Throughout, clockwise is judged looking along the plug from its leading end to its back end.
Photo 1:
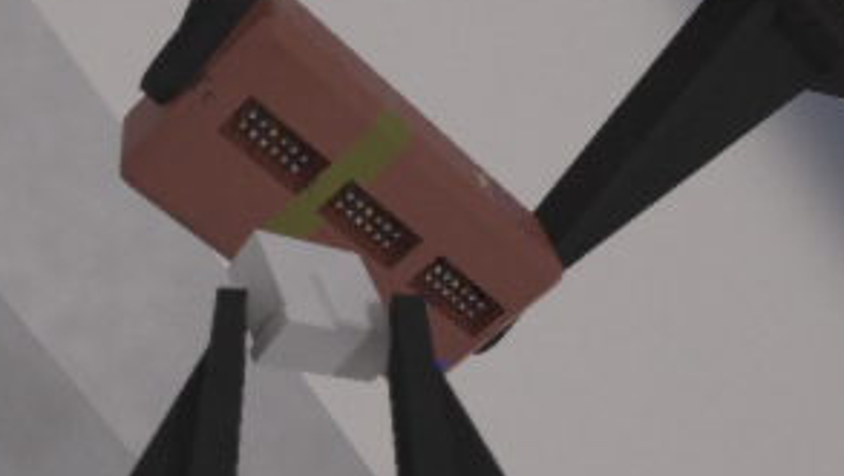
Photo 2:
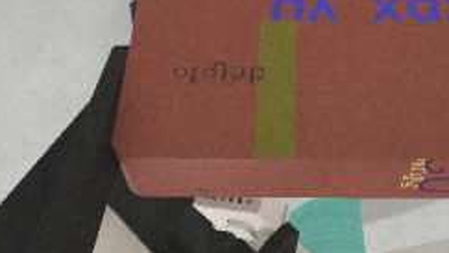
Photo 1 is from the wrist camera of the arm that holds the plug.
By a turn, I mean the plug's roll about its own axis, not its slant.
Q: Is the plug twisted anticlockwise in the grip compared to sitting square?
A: yes
